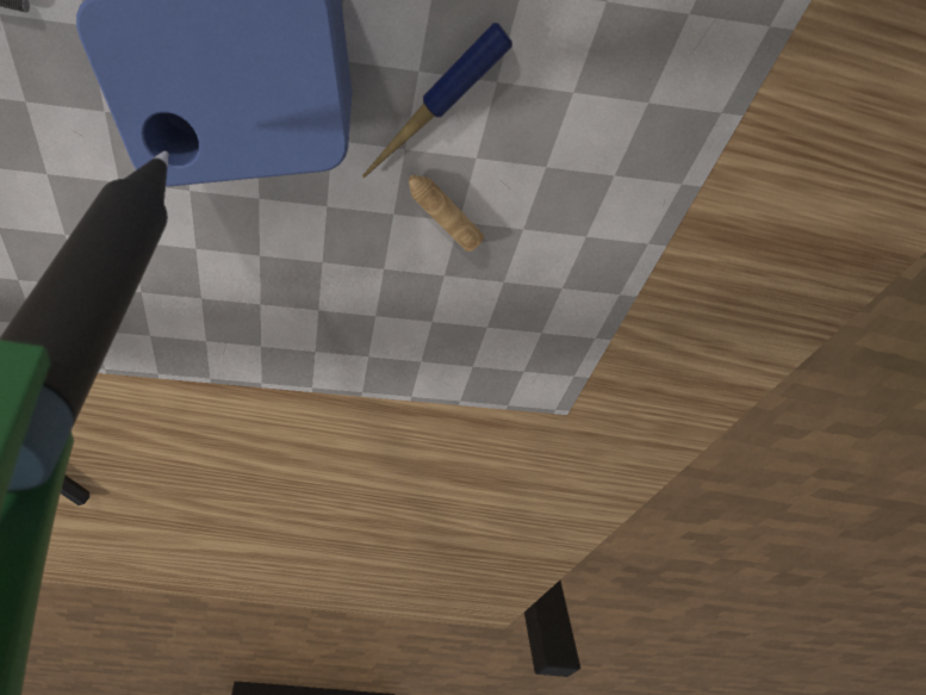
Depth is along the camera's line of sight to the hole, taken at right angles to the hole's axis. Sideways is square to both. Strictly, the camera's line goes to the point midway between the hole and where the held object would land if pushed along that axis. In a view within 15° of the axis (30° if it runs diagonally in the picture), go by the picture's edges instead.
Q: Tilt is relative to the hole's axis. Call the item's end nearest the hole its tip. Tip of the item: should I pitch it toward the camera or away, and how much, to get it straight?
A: Toward, 3.0°

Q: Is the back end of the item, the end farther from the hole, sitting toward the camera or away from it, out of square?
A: Toward the camera

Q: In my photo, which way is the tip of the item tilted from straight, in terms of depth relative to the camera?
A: Away from the camera

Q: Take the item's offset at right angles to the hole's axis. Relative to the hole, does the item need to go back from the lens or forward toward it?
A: Back from the lens, 5 mm.
